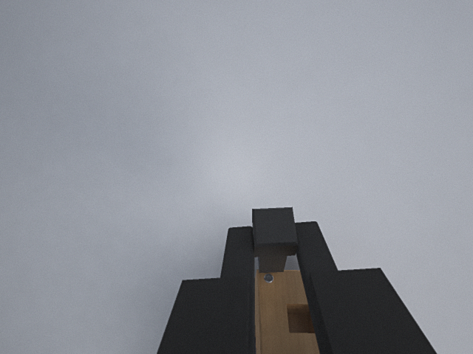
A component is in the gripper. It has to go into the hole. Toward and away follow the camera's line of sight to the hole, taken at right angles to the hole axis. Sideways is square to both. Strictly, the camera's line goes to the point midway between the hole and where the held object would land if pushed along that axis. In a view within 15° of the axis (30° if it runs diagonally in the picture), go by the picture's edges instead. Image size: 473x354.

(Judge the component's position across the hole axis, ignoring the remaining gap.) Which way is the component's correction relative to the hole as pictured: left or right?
Right

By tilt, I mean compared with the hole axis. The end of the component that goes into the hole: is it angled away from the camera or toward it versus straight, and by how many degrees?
Away from the camera, 9°

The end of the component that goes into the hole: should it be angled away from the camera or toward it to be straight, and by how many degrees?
Toward the camera, 9°

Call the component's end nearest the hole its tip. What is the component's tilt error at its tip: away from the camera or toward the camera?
The tip is off by 9° away from the camera.

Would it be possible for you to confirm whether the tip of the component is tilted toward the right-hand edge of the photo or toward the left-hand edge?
It is tilted toward the right-hand edge.

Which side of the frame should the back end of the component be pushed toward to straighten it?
Right

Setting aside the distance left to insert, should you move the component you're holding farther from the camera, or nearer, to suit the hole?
Nearer
